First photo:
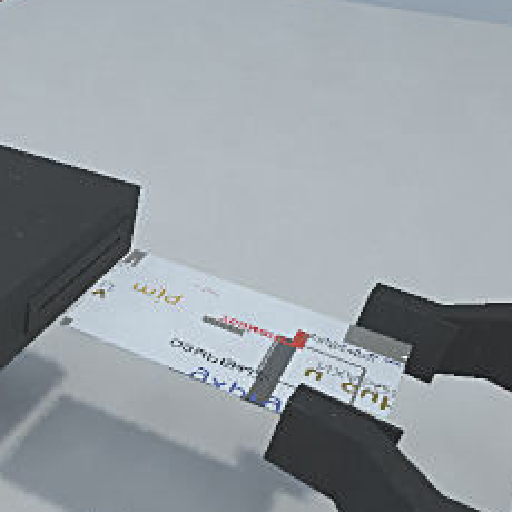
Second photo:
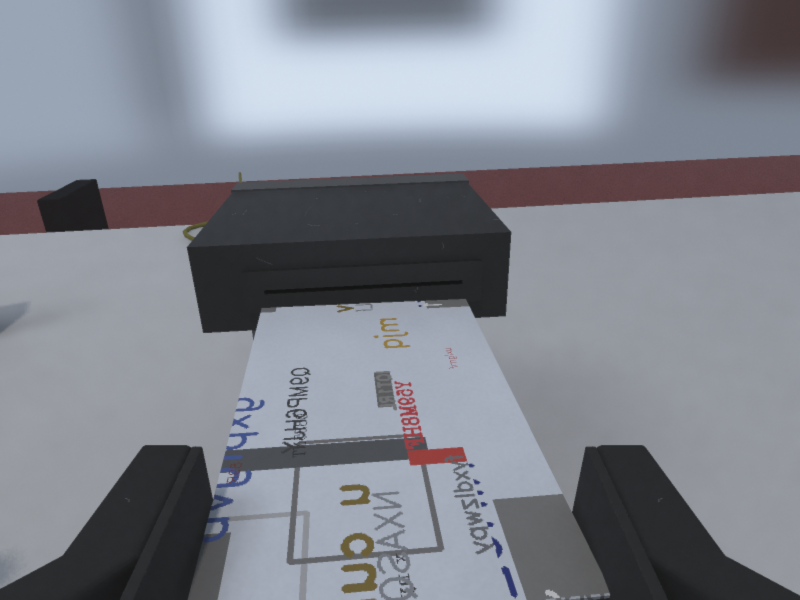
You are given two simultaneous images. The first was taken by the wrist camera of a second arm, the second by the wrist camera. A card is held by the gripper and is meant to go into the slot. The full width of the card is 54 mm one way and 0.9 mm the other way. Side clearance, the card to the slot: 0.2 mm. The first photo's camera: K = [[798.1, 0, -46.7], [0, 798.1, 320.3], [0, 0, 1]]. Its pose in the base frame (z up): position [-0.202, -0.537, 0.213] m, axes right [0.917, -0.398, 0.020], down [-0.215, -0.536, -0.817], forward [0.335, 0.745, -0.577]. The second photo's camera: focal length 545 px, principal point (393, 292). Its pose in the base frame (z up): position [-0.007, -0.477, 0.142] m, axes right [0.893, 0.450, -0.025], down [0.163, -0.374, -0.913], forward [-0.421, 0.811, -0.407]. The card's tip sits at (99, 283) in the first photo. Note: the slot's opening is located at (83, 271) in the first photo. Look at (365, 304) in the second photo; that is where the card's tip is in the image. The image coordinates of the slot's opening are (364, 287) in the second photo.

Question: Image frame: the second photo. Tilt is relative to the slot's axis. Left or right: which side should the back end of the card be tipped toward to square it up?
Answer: Left

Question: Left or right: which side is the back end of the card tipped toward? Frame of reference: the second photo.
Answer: Right

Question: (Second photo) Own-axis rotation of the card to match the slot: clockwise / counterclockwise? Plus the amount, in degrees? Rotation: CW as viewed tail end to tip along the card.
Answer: 1 degree counterclockwise

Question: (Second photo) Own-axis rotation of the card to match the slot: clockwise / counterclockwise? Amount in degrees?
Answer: 1 degree counterclockwise

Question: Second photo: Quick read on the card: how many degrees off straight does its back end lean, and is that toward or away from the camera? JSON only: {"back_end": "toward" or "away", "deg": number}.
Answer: {"back_end": "away", "deg": 2}

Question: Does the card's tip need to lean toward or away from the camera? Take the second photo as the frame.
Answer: It needs to lean away from the camera.

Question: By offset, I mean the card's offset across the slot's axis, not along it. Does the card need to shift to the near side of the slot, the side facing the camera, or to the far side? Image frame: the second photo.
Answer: near
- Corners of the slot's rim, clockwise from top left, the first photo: (40, 306), (120, 236), (119, 240), (40, 310)
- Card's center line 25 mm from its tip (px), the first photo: (176, 312)
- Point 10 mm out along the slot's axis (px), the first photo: (112, 281)
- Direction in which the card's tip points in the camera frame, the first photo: [-0.83, -0.36, 0.43]
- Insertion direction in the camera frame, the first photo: [-0.81, -0.35, 0.47]
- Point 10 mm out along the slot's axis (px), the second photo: (365, 302)
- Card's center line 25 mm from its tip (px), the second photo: (371, 354)
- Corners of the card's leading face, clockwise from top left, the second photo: (267, 307), (460, 298), (460, 301), (267, 310)
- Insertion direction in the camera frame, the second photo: [-0.07, -0.40, 0.91]
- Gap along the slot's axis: 6.1 mm
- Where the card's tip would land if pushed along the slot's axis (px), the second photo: (364, 295)
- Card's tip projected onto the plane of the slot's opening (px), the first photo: (82, 277)
